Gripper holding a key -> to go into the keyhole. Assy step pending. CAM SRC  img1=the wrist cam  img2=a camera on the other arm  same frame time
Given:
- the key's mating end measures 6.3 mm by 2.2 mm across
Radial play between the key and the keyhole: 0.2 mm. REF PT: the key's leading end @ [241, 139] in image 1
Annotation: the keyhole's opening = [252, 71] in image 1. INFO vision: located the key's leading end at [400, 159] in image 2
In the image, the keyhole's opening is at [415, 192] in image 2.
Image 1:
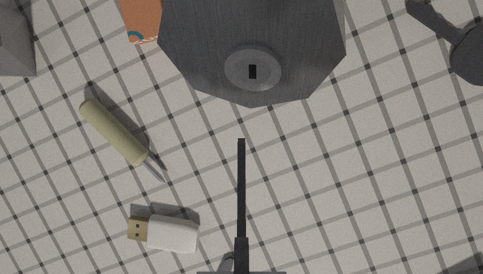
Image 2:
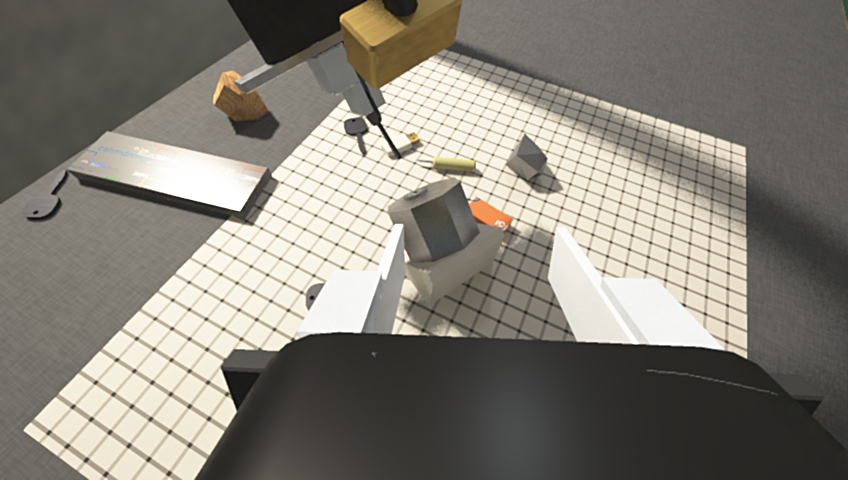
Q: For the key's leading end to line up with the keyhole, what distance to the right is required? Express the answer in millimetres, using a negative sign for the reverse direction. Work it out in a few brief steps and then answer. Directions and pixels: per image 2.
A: Tip at [400, 159], keyhole at [415, 192]
Gap along the axis ≈ 27.1 mm
Pushed straight in, it lands at [414, 192]
Its miss has a component of 0.4 px to the left
Scale that way ≈ 1.31 px/mm
Offset = 0.4 / 1.31 = 0.3 mm
=> 0.3
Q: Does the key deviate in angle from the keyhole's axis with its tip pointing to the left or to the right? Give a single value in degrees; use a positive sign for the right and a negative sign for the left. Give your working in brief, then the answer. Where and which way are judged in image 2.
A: Tip at [400, 159]
30 mm back along its center line: [377, 122]
If it were straight, that would be at [383, 119]
The difference has a component of 6.3 px to the left
At about 1.4 px/mm, that's 6.3 / 1.4 = 4.5 mm
Its back end leans asin(4.5 / 30) = 9° that way, so its tip points to the right
=> 9
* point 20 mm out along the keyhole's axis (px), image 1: [244, 119]
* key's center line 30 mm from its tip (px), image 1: [241, 245]
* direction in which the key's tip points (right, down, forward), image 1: [0.00, -0.86, 0.50]
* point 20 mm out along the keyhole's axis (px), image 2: [404, 168]
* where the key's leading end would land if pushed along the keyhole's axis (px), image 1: [252, 73]
